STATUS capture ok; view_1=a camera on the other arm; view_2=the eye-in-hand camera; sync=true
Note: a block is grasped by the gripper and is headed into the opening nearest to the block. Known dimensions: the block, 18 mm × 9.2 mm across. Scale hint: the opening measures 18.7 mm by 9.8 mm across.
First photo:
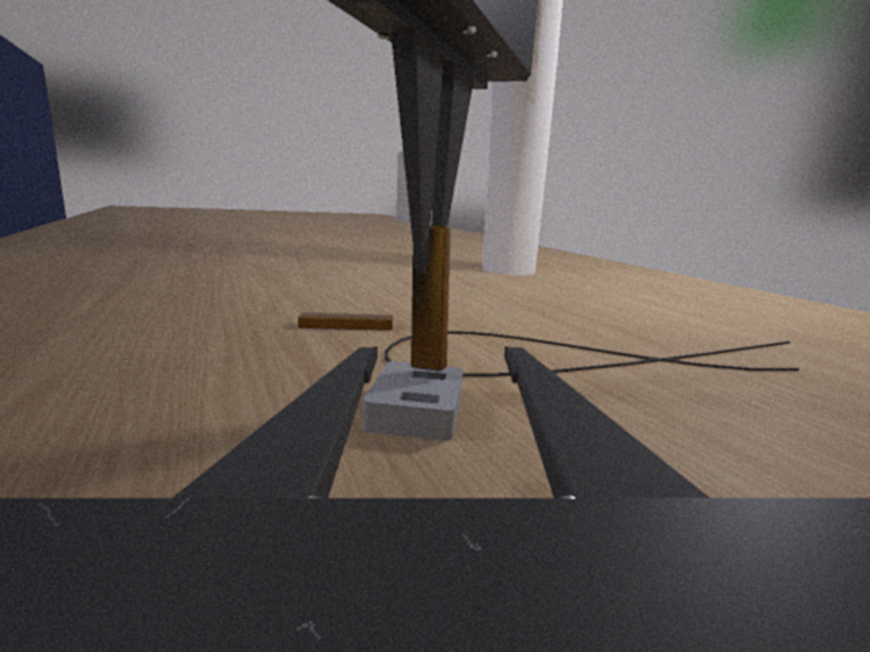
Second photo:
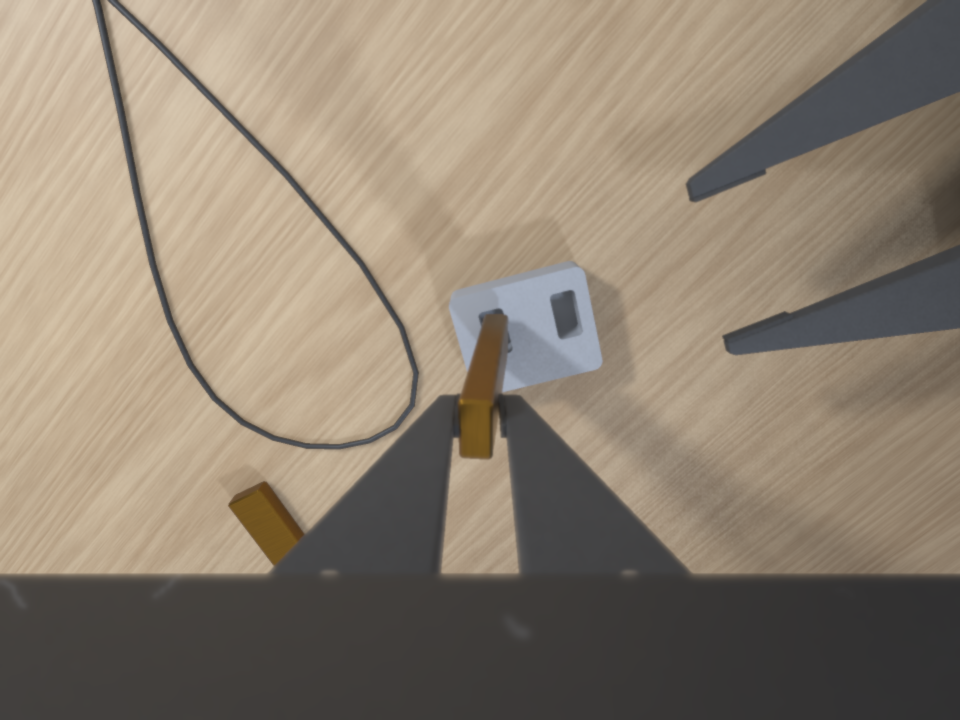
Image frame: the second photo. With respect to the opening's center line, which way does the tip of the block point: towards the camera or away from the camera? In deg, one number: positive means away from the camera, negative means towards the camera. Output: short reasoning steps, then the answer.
Tip at (496, 335)
50 mm back along its center line: (483, 393)
If it were straight, that would be at (500, 382)
The difference has a component of 9.5 px away from the camera
At about 3.1 px/mm, that's 9.5 / 3.1 = 3.1 mm
Its tail end leans asin(3.1 / 50) = 4° that way, so its tip points towards the camera
Answer: -4

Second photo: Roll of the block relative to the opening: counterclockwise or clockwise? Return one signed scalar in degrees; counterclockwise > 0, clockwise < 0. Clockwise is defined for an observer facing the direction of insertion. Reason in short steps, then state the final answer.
Across its tip, its midline runs from (486, 335) to (505, 336)
Matched to the opening, that would run from (486, 337) to (505, 333)
So it's rolled about 15° clockwise
Answer: -15

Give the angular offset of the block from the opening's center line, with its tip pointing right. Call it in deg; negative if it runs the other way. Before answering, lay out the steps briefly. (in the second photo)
Tip at (496, 335)
50 mm back along its center line: (483, 393)
If it were straight, that would be at (500, 382)
The difference has a component of 18.2 px left
At about 3.34 px/mm, that's 18.2 / 3.34 = 5.4 mm
Its tail end leans asin(5.4 / 50) = 6° that way, so its tip points right
Answer: 6

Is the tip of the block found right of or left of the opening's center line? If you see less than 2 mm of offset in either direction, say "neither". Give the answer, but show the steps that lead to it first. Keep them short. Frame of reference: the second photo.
Tip at (496, 335), opening at (495, 332)
Gap along the axis ≈ 3.9 mm
Pushed straight in, it lands at (495, 332)
Its miss has a component of 0.2 px right
Scale that way ≈ 2.56 px/mm
Offset = 0.2 / 2.56 = 0.1 mm
Answer: neither
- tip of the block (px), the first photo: (428, 368)
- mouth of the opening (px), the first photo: (428, 375)
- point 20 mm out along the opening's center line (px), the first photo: (430, 339)
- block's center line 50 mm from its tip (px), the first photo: (430, 272)
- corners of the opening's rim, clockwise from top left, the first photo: (412, 370), (447, 373), (445, 380), (409, 376)
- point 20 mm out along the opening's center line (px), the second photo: (497, 348)
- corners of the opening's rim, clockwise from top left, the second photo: (477, 313), (502, 307), (513, 351), (489, 357)
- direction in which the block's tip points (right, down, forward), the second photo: [0.10, -0.39, 0.92]
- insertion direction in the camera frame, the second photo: [0.00, -0.32, 0.95]
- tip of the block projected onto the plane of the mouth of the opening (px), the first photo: (428, 375)
